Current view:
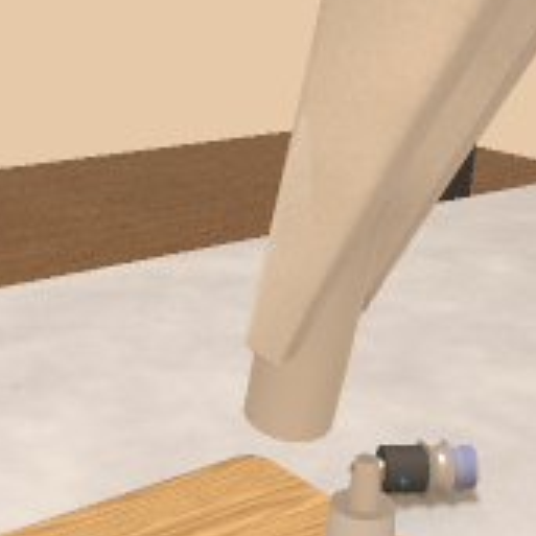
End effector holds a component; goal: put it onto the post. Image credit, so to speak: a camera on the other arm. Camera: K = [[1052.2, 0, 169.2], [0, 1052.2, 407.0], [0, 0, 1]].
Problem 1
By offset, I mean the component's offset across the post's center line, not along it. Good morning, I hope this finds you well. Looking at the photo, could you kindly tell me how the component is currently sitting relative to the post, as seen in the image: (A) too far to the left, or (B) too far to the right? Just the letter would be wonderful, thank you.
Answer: A
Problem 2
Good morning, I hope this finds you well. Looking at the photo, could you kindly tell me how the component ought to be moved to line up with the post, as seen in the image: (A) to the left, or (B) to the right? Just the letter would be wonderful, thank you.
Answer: B
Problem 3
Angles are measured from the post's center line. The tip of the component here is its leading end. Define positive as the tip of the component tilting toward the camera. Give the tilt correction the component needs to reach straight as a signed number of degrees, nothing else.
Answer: 8.0
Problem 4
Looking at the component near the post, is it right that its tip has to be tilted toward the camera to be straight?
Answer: Yes
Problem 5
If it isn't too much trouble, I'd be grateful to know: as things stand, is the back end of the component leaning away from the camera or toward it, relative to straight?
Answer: Toward
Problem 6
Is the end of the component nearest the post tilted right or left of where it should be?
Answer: left
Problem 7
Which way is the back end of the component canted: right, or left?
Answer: It's canted right.
